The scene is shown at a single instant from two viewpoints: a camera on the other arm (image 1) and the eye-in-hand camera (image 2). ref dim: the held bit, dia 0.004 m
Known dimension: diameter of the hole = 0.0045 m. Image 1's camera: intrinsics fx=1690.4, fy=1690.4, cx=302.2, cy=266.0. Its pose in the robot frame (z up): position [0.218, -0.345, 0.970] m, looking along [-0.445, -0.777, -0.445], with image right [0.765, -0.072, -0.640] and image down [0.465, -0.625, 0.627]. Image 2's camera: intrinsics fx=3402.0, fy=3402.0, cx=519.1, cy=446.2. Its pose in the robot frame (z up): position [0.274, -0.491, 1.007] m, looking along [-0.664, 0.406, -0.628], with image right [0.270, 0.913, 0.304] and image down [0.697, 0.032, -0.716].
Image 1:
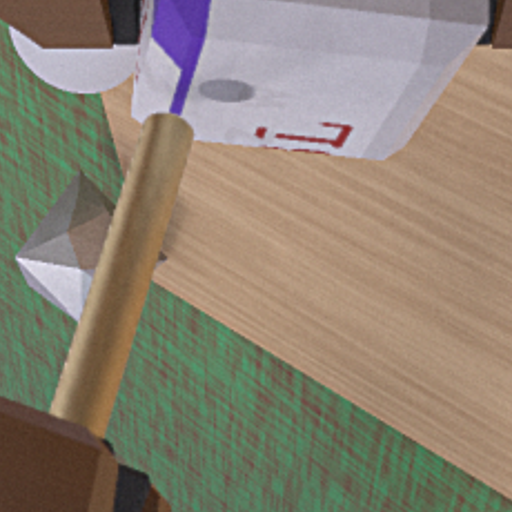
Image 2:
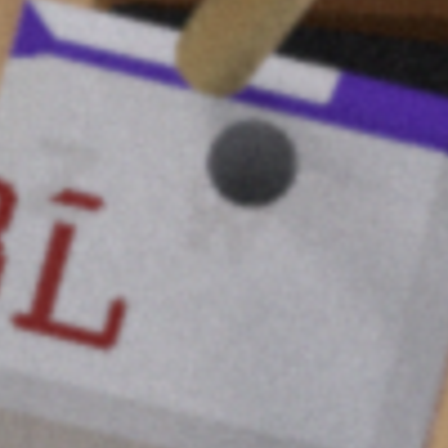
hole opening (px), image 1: [227, 90]
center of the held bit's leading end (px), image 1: [169, 126]
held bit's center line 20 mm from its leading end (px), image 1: [103, 339]
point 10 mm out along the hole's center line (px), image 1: [219, 215]
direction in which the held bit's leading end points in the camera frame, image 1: [0.19, -0.79, 0.58]
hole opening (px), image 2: [252, 163]
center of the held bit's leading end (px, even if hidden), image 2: [211, 62]
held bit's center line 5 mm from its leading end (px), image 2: [242, 21]
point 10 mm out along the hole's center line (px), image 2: [244, 107]
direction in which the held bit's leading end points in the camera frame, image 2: [-0.37, 0.29, 0.88]
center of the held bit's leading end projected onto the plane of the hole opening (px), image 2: [214, 75]
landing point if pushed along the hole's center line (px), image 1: [171, 99]
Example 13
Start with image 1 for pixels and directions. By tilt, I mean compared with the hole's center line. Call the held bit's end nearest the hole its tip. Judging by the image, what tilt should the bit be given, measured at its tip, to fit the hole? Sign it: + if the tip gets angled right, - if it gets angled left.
-10°
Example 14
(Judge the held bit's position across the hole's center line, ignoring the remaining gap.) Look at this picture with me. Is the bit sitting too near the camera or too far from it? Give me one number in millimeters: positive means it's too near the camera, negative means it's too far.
-3 mm
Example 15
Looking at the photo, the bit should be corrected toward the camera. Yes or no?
Yes
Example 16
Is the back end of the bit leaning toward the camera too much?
Yes
